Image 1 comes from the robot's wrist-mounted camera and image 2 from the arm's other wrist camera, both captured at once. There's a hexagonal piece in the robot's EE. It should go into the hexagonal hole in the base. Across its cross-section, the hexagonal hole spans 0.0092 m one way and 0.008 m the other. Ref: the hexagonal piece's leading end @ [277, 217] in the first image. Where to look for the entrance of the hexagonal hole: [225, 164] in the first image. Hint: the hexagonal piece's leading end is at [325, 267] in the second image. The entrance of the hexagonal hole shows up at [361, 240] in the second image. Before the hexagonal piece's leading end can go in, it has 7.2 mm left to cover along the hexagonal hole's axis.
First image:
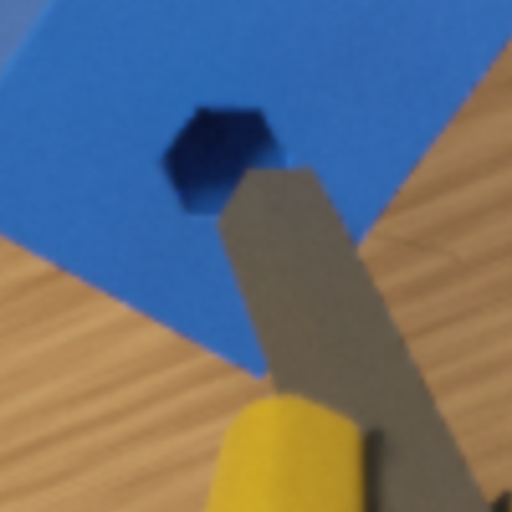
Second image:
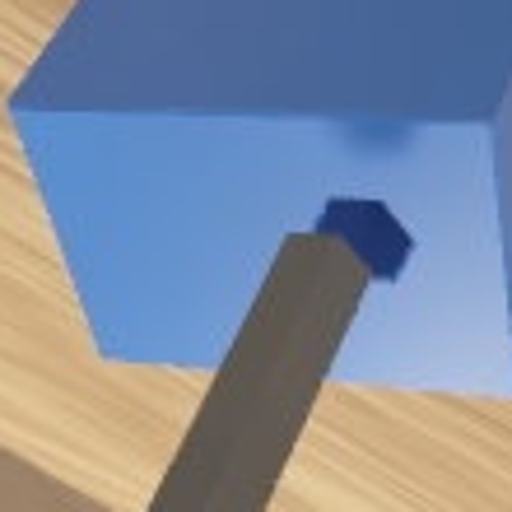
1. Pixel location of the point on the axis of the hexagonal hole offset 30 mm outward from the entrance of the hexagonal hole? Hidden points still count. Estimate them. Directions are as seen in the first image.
[298, 342]

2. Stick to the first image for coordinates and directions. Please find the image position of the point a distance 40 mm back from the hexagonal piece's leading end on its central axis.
[401, 500]

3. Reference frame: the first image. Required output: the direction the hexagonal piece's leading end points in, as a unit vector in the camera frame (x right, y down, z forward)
[-0.30, -0.50, 0.81]

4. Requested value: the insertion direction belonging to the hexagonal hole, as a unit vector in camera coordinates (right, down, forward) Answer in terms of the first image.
[-0.30, -0.51, 0.81]

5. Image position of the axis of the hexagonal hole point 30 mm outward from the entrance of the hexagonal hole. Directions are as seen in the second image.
[240, 494]

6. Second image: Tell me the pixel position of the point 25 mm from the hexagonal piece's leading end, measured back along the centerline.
[218, 489]

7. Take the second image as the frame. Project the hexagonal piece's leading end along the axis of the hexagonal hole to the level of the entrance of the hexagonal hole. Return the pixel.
[352, 211]

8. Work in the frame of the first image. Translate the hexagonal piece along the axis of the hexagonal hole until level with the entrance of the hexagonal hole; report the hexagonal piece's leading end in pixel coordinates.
[261, 180]

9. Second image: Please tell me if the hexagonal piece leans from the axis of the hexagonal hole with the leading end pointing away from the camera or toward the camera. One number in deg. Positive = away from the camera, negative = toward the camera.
0

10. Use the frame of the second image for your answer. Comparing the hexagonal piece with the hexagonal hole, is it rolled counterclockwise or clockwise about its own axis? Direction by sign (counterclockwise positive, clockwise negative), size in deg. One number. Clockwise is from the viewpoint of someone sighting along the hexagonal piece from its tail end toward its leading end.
4

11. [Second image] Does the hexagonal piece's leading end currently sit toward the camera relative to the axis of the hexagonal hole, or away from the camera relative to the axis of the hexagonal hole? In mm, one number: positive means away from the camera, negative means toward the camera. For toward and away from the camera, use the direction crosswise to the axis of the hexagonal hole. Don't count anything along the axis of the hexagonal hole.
-2.4

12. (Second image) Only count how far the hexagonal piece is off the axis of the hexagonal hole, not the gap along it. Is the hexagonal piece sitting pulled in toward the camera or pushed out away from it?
Pulled in toward the camera, 2.4 mm.
